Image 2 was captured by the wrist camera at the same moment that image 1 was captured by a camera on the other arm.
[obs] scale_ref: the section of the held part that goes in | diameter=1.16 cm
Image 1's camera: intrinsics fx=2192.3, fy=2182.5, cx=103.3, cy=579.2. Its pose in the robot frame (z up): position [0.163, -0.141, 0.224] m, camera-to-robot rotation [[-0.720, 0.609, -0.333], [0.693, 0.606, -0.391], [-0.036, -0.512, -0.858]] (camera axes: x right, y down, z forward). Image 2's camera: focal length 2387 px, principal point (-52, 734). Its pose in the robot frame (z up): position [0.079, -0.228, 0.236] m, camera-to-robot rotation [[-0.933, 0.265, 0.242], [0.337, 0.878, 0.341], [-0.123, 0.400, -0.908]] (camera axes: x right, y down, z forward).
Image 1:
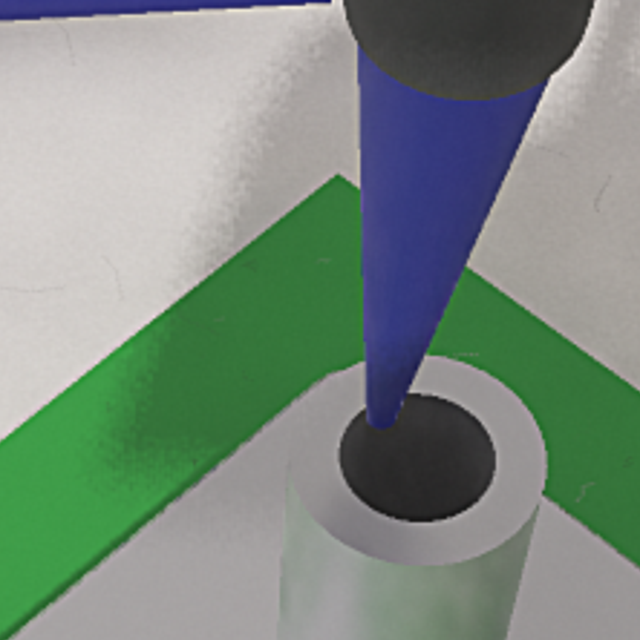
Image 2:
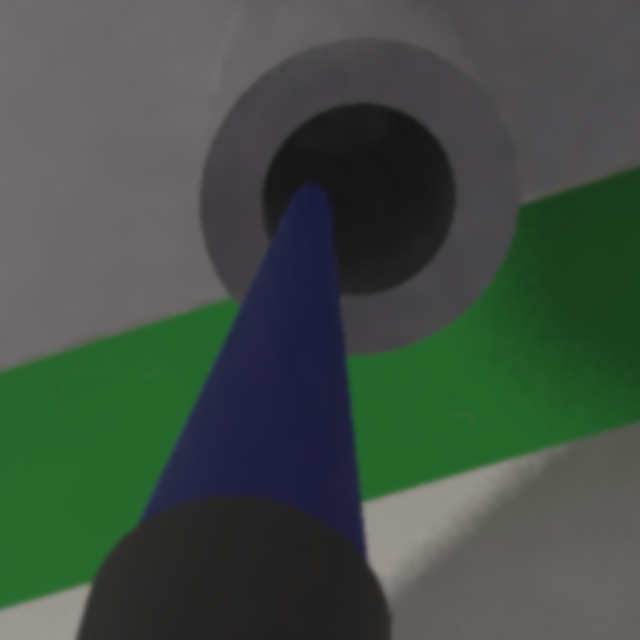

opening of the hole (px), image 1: (417, 456)
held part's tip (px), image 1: (380, 415)
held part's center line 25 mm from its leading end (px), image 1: (414, 252)
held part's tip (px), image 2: (310, 203)
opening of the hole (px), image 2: (358, 201)
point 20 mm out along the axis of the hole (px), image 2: (370, 271)
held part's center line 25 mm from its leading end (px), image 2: (281, 370)
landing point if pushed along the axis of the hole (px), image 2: (309, 183)
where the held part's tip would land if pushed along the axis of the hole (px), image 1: (375, 461)

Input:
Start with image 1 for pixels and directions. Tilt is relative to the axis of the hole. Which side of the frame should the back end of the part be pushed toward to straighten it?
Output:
Left

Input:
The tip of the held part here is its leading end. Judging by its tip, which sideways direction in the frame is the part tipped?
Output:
Left

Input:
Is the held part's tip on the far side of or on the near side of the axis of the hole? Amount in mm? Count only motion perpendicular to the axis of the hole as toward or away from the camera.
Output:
1.0 mm to the near side

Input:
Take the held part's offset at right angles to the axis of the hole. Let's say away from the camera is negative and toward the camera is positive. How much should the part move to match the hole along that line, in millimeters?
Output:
-1.0 mm

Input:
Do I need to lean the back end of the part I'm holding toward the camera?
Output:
No.

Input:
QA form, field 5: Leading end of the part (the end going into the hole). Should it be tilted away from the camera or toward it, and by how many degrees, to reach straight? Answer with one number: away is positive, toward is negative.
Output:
-10°

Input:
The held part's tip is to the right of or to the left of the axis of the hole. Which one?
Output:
left

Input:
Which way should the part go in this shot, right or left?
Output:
It should go right.
